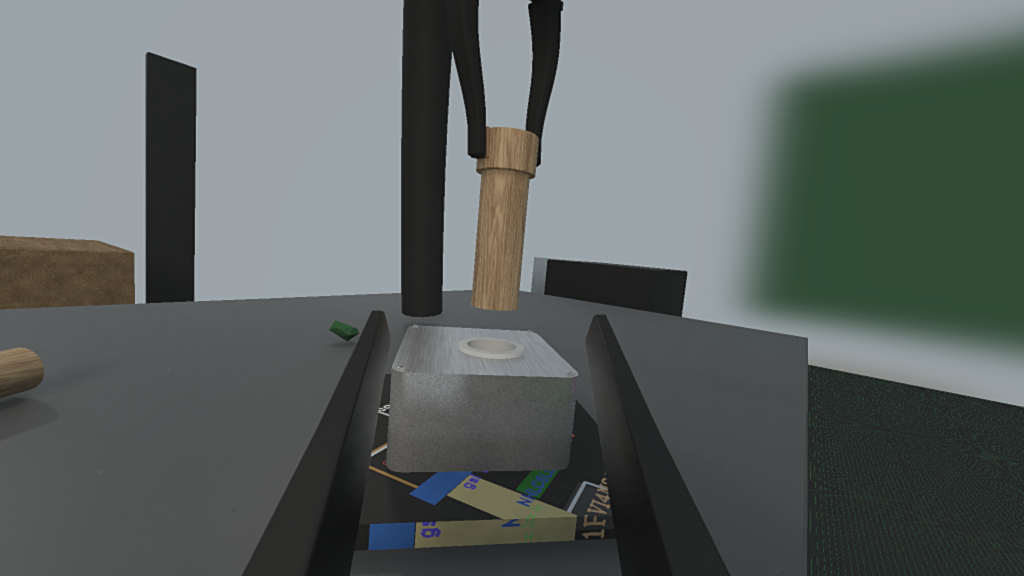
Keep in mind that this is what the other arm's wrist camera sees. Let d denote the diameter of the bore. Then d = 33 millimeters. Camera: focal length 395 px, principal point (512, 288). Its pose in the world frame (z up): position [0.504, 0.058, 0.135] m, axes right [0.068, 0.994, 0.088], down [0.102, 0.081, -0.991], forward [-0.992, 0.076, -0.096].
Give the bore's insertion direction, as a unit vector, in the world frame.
[0.00, 0.00, -1.00]
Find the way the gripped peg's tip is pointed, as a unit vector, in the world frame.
[0.00, 0.00, -1.00]
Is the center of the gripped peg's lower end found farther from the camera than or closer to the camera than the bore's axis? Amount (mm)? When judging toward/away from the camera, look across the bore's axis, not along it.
Hard to tell from this view: probably between 8.0 mm closer and 4.0 mm farther. I'd look again from closer, or from another side.
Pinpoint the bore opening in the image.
(491, 345)
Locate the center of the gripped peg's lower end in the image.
(494, 306)
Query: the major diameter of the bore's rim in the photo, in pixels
49
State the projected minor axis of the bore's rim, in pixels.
12
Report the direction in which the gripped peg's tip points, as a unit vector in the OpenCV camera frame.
[-0.09, 0.99, 0.10]
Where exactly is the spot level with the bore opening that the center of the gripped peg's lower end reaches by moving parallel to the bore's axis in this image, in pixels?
(491, 345)
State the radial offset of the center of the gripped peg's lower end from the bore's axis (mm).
0.4
